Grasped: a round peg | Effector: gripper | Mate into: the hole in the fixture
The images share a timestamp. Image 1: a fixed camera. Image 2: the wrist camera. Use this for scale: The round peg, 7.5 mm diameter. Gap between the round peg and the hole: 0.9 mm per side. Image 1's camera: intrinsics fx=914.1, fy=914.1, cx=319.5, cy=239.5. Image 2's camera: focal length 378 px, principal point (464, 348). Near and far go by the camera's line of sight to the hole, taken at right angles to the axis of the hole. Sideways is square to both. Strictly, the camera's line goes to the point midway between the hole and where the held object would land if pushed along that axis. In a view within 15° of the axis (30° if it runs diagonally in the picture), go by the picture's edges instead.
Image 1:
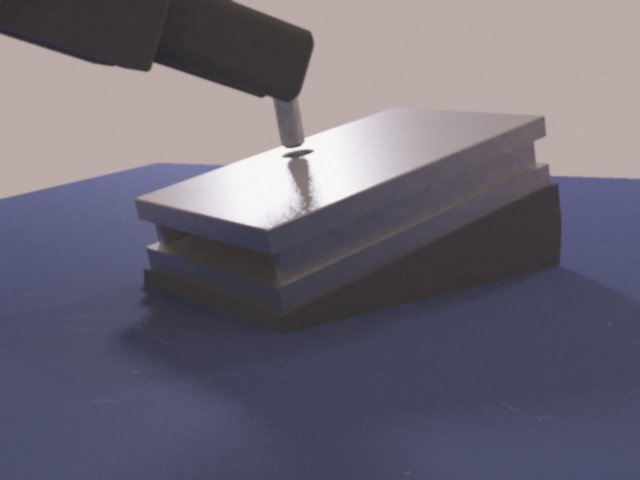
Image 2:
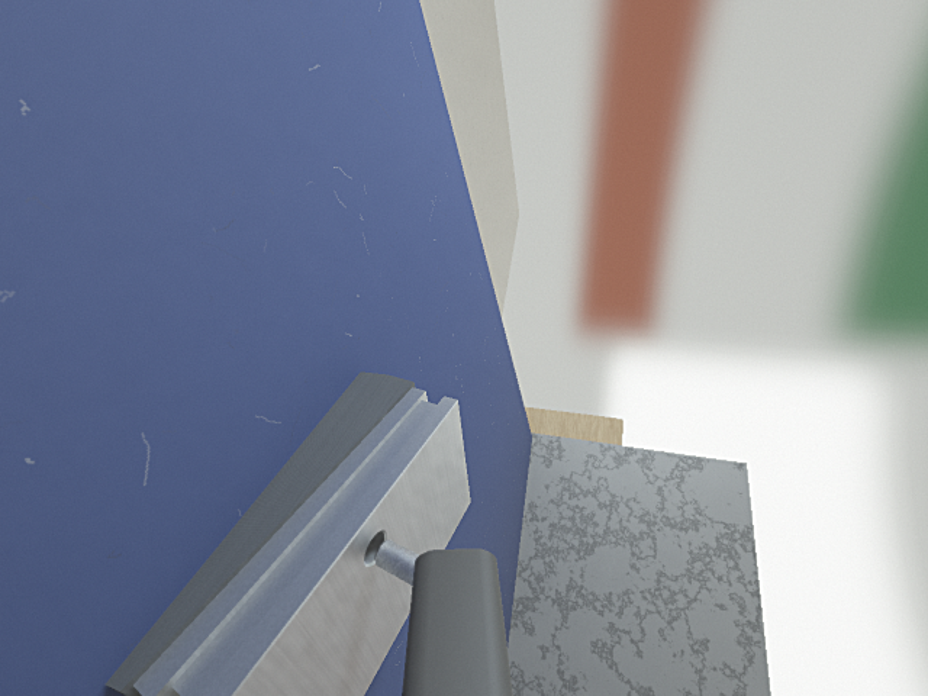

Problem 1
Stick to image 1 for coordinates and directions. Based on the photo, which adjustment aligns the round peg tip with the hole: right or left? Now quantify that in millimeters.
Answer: 1 mm right
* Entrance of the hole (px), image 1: (297, 153)
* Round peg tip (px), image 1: (293, 146)
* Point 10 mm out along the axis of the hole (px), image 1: (292, 121)
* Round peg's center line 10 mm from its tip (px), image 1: (288, 114)
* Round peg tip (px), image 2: (380, 551)
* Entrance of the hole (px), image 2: (376, 548)
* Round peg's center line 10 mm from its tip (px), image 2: (408, 566)
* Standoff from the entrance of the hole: 2 mm
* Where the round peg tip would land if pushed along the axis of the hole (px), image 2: (374, 548)
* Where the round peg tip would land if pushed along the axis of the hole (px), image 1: (295, 153)
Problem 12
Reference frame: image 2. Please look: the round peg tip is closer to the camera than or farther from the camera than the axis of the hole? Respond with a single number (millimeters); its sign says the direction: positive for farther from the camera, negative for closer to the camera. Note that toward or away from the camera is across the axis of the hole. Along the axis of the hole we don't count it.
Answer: -1
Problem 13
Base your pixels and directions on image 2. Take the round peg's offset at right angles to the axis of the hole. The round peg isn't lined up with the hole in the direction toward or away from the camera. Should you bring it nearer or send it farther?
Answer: Farther
